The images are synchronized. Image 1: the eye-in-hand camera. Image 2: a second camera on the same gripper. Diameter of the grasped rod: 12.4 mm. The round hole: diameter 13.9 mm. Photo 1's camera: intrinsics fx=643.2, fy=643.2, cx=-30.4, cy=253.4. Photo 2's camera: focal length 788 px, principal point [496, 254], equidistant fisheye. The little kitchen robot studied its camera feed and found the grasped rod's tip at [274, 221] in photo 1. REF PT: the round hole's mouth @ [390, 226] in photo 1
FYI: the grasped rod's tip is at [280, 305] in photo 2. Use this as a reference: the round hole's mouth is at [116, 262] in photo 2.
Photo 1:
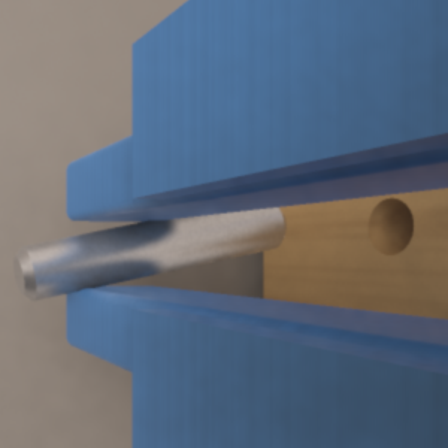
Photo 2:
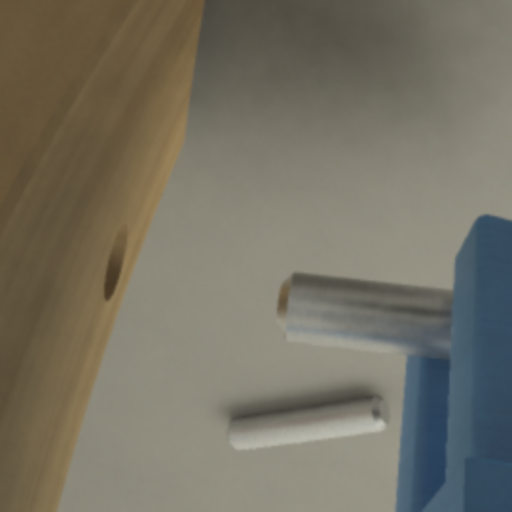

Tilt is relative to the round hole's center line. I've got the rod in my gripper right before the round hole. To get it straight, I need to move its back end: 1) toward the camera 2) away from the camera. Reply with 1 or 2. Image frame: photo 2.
2
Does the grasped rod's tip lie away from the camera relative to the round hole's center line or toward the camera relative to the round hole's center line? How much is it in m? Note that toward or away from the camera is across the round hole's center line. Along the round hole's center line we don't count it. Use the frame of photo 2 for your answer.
Away, 0.0010 m
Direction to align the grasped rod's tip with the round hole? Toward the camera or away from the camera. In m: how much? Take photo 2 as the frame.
Toward, 0.0010 m
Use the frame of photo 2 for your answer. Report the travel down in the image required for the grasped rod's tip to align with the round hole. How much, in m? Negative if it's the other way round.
-0.0002
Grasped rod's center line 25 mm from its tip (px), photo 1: [177, 242]
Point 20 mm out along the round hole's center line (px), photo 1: [315, 226]
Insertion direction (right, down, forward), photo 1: [0.99, 0.00, 0.16]
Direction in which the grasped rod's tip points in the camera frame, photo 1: [0.97, -0.20, 0.15]
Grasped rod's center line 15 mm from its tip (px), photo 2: [364, 315]
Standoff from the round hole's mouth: 0.0304 m
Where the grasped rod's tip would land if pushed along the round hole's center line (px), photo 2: [116, 264]
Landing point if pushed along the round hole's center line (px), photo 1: [388, 222]
